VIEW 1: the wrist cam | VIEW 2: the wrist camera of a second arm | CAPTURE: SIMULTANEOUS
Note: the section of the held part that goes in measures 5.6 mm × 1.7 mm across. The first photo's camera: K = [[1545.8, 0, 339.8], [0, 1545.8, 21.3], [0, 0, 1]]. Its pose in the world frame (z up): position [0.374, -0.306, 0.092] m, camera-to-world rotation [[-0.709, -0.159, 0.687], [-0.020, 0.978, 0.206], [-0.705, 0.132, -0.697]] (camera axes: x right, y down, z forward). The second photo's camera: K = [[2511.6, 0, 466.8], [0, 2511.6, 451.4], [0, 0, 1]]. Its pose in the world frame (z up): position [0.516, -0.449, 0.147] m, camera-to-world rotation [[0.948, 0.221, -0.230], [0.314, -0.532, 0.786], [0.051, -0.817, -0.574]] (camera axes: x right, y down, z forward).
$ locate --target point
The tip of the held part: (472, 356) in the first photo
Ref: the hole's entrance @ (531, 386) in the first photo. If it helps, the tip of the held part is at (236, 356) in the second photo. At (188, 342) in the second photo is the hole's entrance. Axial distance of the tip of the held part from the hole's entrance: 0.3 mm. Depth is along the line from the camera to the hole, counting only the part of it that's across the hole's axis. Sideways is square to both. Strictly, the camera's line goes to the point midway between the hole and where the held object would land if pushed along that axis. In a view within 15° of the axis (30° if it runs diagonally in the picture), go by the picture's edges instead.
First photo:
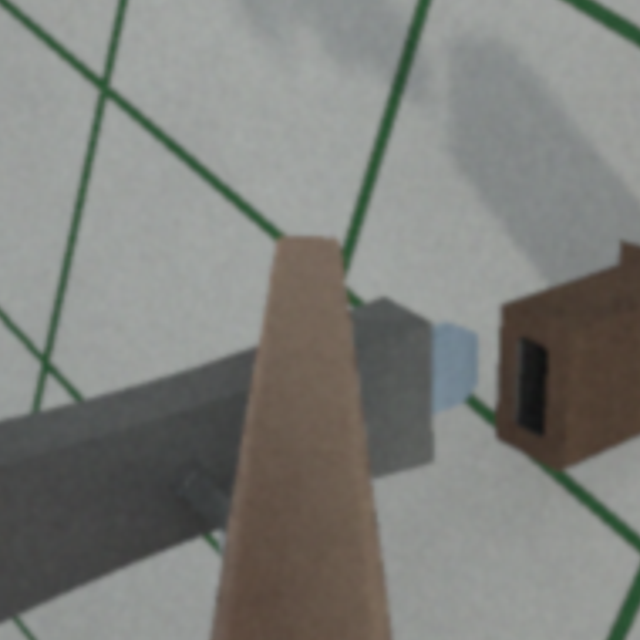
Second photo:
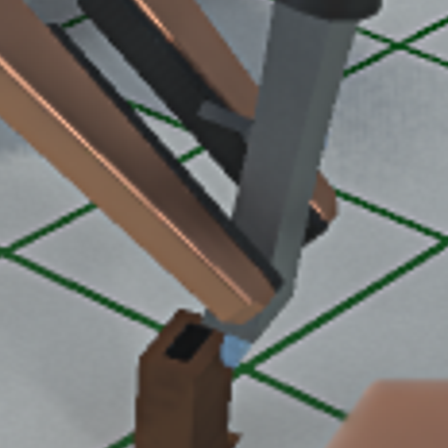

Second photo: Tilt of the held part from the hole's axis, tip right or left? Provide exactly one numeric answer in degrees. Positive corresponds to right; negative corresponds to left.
-7
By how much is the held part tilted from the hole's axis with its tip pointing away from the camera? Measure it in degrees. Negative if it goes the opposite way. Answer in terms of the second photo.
-1
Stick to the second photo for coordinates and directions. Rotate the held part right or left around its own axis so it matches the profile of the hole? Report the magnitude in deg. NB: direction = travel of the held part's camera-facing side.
0°
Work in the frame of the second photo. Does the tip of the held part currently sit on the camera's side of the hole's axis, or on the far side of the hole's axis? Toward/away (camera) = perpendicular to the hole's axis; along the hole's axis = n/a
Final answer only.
camera's side
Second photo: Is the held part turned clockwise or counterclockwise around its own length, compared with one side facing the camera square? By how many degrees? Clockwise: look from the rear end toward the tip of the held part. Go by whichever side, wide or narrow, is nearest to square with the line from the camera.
Hard to tell from this view: probably between 36° clockwise and 8° clockwise. I'd look again from closer, or from another side.
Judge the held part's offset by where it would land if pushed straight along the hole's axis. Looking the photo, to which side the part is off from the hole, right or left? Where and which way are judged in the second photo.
Right
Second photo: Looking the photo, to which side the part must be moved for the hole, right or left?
Left
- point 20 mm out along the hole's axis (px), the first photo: (300, 478)
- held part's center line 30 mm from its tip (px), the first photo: (76, 492)
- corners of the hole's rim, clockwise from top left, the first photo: (519, 336), (547, 348), (543, 437), (515, 423)
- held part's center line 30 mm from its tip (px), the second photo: (300, 86)
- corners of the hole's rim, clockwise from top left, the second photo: (189, 322), (213, 329), (187, 362), (163, 355)
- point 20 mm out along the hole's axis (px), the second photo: (201, 164)
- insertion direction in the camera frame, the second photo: [-0.13, 0.80, 0.59]
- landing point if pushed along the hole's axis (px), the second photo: (236, 359)
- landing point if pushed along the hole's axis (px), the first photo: (476, 355)
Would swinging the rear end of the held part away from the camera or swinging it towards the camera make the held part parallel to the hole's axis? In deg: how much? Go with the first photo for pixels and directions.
towards, 7°
